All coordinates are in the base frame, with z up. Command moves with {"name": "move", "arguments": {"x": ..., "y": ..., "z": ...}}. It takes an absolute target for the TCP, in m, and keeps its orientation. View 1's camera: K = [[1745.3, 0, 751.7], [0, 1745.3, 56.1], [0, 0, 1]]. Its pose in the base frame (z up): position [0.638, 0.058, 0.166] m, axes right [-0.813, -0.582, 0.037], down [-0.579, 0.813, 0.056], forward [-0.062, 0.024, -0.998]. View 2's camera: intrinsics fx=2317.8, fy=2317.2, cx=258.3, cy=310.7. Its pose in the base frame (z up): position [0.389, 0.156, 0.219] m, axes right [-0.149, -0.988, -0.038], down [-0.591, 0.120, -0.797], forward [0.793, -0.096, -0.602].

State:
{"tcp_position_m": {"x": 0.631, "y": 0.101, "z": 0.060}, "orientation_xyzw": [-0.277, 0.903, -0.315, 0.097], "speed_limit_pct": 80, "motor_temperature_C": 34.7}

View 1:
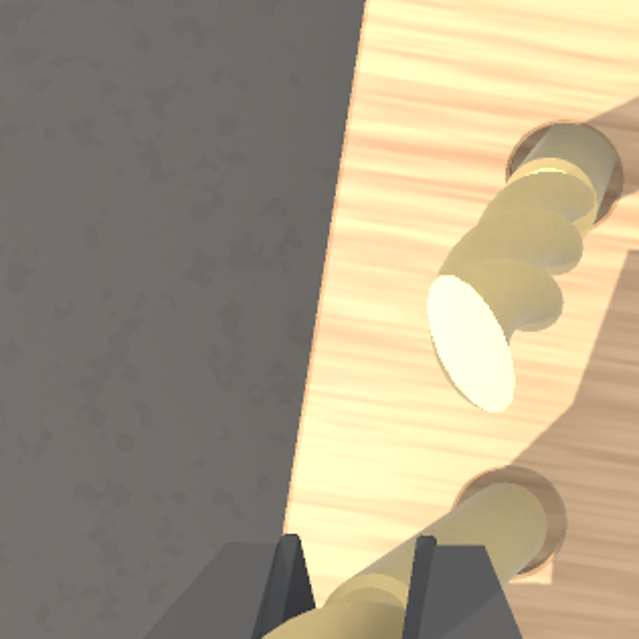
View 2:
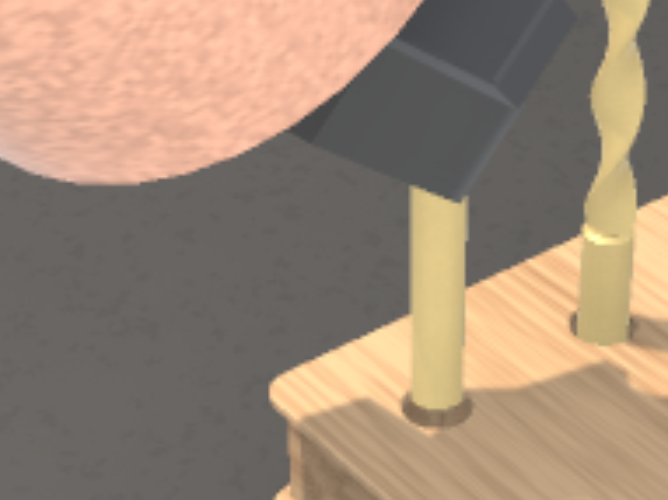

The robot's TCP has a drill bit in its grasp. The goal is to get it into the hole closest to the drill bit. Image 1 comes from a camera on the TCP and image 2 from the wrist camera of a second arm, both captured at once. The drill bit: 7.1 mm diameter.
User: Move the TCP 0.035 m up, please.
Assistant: {"name": "move", "arguments": {"x": 0.631, "y": 0.101, "z": 0.095}}
